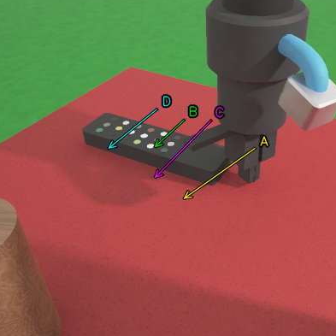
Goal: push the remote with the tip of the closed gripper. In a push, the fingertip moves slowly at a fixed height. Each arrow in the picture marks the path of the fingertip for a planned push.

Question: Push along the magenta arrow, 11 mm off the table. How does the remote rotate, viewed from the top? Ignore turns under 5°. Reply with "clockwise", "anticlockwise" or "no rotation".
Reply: clockwise
